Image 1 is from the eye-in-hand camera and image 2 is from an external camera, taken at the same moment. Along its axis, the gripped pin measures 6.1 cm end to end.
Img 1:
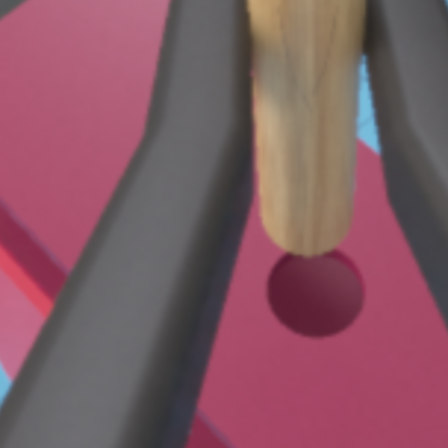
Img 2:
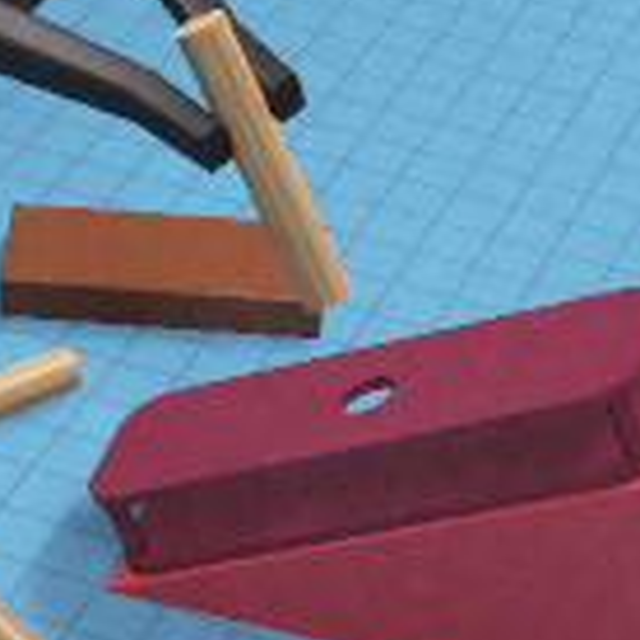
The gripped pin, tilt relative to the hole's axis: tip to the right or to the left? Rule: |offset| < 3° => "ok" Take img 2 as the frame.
ok

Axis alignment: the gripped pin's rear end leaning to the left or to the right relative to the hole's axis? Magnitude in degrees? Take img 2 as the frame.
left, 1°

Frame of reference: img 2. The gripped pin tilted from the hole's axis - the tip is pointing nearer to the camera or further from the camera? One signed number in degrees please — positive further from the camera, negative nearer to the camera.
-5

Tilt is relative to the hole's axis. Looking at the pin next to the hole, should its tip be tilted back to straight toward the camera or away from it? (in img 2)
Its tip should be tilted back away from the camera.

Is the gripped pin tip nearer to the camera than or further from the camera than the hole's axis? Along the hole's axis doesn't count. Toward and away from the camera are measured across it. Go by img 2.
further

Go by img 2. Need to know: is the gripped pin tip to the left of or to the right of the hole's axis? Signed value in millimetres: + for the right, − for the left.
0.7

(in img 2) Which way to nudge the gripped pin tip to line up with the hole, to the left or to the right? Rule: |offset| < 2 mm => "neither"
neither

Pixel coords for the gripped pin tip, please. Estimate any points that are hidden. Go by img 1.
[307, 210]

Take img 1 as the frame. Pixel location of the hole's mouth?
[315, 289]

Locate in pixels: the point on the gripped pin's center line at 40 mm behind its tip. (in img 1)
[306, 35]

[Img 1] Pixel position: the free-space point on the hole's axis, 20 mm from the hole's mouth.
[316, 210]

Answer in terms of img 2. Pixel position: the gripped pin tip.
[327, 298]

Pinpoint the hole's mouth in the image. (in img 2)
[365, 394]

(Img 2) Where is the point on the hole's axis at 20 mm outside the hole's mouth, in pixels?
[329, 312]

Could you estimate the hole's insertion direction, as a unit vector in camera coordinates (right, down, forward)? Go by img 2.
[0.41, 0.77, 0.48]

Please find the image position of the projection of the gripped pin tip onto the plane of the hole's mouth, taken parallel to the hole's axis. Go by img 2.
[367, 390]

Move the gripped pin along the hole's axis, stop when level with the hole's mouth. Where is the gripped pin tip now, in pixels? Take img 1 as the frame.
[306, 299]

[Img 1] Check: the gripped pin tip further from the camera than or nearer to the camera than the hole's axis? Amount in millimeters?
nearer, 1.3 mm
